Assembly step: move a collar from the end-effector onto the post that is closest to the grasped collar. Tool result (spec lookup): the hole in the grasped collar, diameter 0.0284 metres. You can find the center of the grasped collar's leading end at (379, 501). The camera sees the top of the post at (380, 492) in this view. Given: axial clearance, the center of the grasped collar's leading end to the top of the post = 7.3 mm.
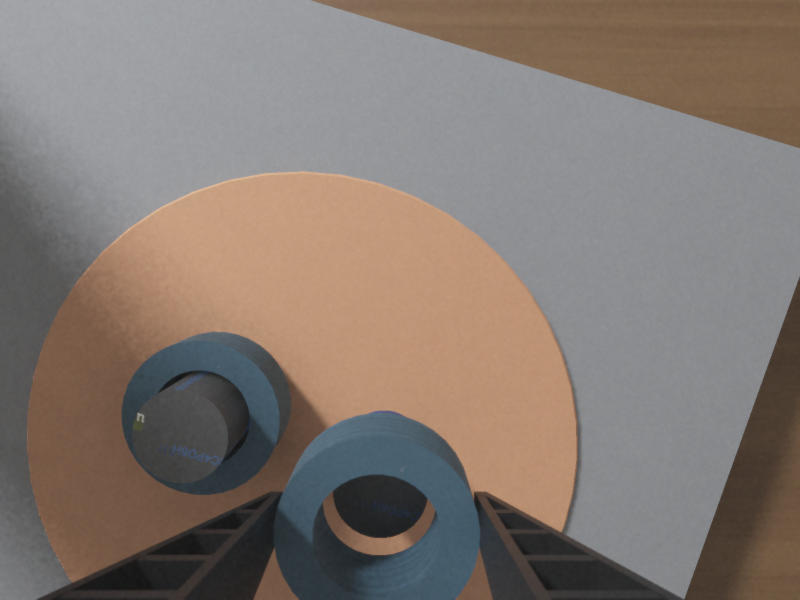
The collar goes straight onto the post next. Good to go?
Yes. It's lined up and straight, so push it straight on.
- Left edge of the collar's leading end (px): (289, 494)
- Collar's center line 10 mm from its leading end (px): (378, 520)
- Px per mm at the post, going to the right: 3.8
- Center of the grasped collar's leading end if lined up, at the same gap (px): (379, 505)
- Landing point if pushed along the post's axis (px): (380, 488)
